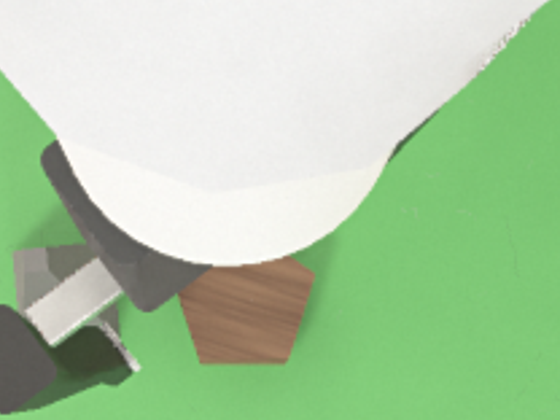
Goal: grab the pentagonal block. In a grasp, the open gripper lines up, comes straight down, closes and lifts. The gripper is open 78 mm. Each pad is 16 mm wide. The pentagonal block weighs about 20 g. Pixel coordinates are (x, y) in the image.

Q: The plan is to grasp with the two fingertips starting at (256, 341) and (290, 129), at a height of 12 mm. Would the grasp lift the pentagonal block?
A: No.
